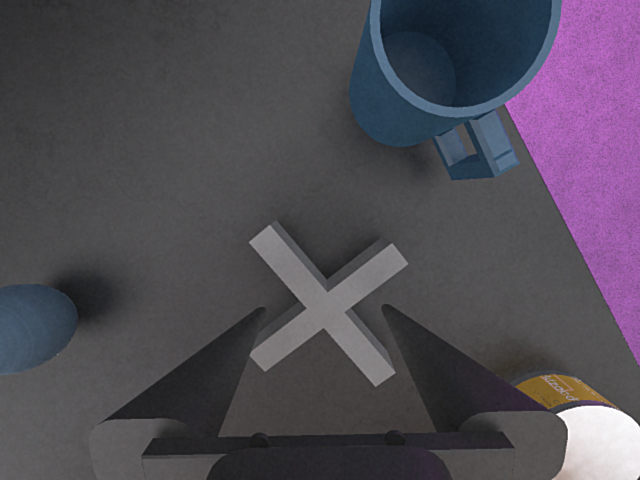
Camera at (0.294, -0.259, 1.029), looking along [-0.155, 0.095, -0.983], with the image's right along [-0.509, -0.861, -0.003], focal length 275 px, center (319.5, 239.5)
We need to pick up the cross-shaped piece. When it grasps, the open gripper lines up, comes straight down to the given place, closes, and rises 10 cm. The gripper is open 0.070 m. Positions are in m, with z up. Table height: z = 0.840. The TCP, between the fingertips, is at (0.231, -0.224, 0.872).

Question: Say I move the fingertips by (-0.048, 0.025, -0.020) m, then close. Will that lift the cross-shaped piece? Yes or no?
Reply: No

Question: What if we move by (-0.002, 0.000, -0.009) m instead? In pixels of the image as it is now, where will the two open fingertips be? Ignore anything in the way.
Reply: (270, 306) and (379, 304)

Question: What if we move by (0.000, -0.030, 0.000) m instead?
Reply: (308, 286) and (425, 284)

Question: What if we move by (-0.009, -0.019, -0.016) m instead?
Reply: (302, 298) and (407, 295)
